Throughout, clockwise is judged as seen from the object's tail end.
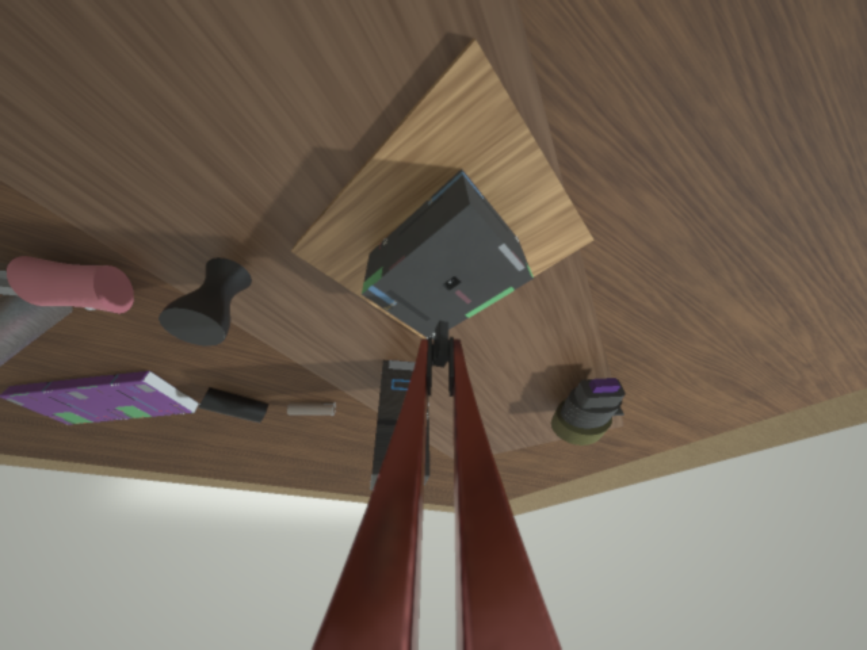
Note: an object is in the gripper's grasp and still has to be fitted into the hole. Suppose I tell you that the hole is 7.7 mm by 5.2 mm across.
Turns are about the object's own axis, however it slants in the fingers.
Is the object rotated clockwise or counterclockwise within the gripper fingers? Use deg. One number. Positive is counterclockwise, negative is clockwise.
-18
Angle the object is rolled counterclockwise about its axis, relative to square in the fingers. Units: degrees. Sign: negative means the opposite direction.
-18
